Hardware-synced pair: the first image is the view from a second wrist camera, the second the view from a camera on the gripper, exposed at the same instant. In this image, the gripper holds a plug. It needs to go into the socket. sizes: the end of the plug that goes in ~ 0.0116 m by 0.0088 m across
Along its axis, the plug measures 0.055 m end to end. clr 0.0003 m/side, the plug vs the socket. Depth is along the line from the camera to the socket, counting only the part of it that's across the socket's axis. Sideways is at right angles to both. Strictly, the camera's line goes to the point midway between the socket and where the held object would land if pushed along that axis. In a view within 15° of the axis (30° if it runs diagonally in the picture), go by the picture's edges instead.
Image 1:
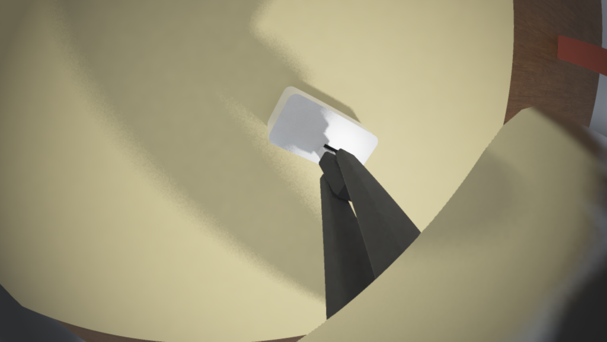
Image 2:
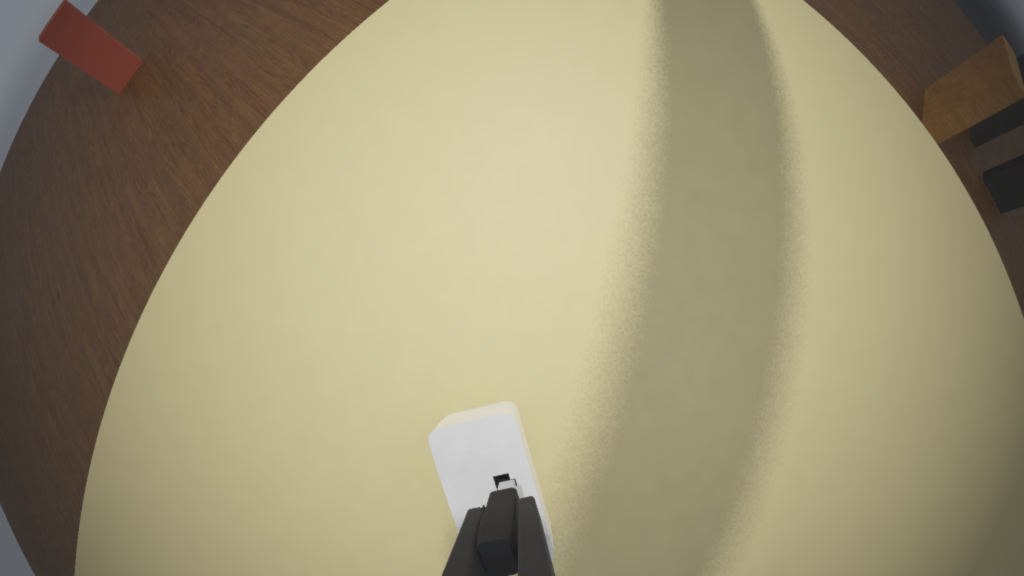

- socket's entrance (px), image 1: (329, 150)

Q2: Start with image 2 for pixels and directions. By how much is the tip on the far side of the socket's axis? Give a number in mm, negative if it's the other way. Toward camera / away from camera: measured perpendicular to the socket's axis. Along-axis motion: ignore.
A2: 1.6
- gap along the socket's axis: 1.9 mm

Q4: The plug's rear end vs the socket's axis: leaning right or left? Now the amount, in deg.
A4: 2° left

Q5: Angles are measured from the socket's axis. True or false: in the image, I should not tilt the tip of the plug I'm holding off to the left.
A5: False
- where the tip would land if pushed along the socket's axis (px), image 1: (325, 151)
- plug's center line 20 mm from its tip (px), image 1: (333, 164)

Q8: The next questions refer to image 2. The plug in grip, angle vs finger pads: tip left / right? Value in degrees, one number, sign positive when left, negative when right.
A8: -2
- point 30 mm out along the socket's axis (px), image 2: (500, 516)
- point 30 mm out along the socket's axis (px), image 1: (341, 170)
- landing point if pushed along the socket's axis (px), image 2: (510, 490)
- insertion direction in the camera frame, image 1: [-0.17, -0.50, 0.85]
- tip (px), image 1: (325, 152)
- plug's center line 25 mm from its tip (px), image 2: (505, 517)
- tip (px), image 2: (510, 492)
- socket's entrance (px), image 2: (504, 486)

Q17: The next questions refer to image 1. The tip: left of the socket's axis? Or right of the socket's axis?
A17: left
